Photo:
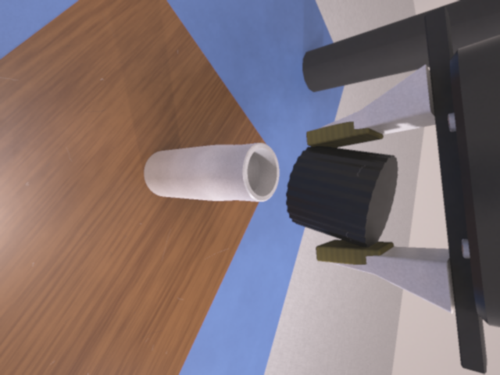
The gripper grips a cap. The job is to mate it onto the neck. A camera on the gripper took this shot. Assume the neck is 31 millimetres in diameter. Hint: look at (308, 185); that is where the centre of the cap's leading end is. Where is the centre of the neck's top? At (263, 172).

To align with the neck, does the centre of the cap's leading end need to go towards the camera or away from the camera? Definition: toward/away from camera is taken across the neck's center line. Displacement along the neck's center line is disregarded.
away

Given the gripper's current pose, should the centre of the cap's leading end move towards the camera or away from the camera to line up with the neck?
away

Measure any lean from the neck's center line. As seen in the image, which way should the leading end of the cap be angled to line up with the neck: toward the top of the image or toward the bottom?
bottom

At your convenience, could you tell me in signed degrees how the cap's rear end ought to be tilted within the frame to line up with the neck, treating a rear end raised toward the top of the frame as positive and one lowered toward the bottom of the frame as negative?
+11°

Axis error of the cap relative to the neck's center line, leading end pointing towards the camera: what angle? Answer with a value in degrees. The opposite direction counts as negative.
+1
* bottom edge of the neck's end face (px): (263, 200)
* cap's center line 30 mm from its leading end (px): (379, 202)
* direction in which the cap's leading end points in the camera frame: [-0.76, -0.22, 0.61]

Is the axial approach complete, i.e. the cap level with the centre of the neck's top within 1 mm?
no
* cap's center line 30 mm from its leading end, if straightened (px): (381, 187)
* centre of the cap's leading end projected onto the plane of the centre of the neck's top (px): (256, 184)
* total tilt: 11°
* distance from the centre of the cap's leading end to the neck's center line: 8.1 mm
